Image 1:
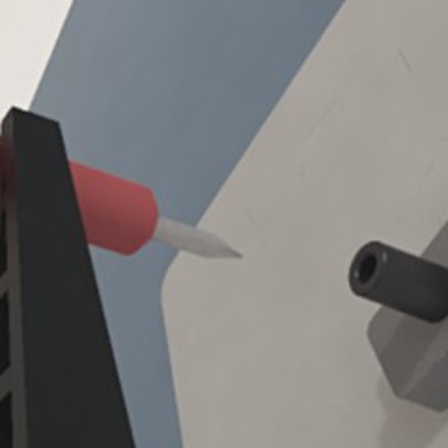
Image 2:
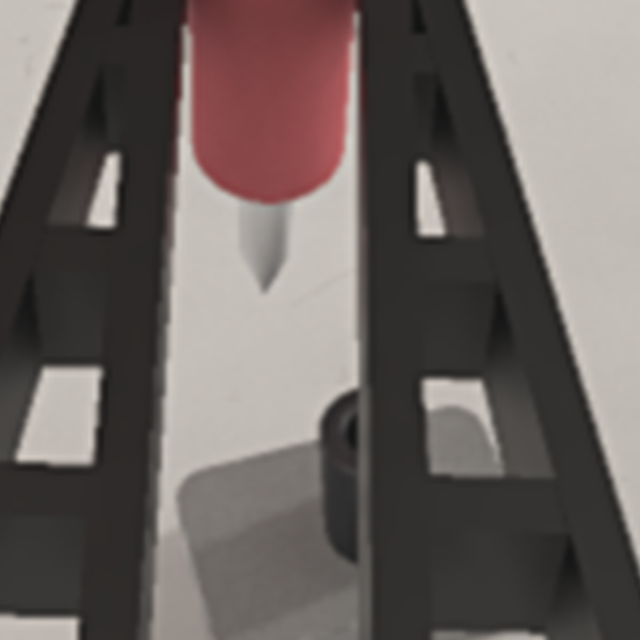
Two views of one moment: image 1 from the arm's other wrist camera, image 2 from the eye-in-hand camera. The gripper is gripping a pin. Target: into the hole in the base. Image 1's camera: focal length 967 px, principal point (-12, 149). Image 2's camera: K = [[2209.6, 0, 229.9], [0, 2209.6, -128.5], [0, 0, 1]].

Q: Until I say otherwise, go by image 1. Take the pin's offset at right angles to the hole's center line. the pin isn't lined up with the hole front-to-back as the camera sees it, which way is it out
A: back, away from the camera

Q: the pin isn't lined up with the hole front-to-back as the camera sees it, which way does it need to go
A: forward, toward the camera

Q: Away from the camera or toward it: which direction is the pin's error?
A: Away from the camera.

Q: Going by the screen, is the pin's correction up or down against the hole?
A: The correction is up on the screen.

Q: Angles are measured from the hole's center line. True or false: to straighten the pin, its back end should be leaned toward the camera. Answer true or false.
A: false
